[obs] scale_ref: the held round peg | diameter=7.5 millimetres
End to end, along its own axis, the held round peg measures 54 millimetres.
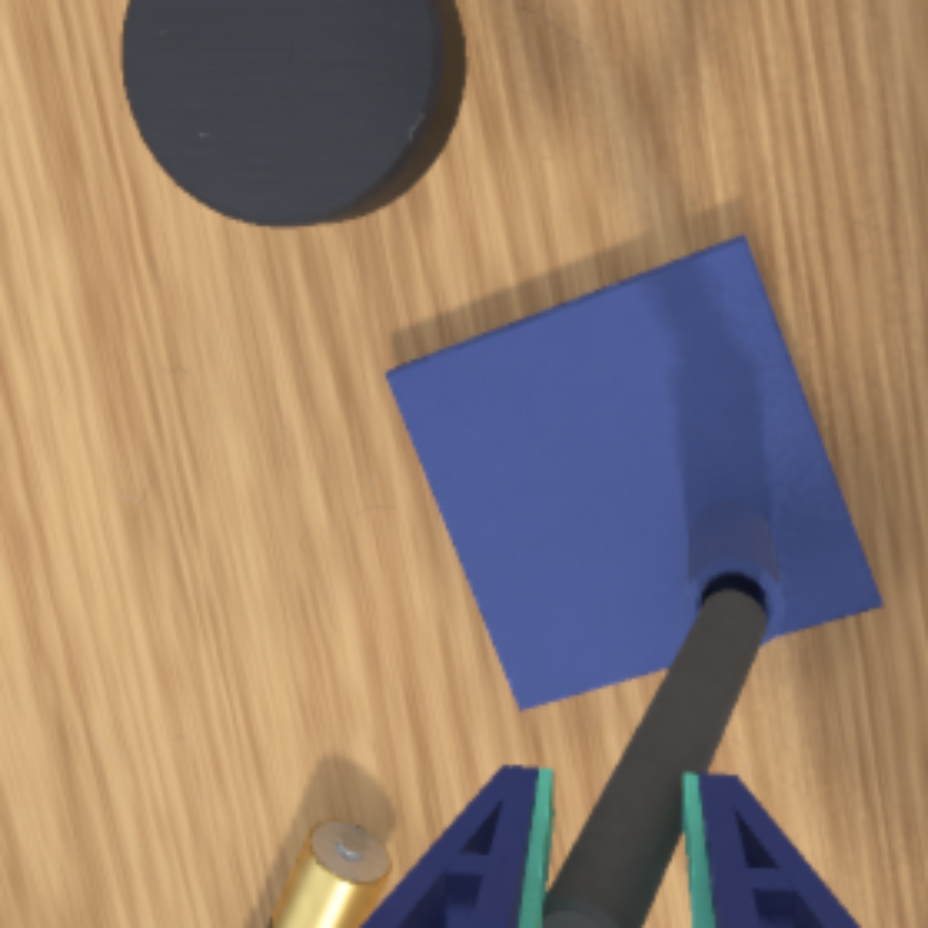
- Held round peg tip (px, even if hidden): (734, 618)
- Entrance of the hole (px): (734, 606)
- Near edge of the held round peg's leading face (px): (732, 593)
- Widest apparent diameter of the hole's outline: 68 px
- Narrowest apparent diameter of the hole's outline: 63 px
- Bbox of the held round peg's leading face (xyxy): [708, 593, 762, 642]
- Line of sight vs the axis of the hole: 20°
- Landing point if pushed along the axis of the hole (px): (734, 606)
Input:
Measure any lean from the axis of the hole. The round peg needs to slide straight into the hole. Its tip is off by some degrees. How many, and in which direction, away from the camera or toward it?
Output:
6 degrees, toward the camera.
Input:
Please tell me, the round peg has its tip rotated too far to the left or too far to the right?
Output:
Too far to the right.
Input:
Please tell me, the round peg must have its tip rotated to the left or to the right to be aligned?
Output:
To the left.
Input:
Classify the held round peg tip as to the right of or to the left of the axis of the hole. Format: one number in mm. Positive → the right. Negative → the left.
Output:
0
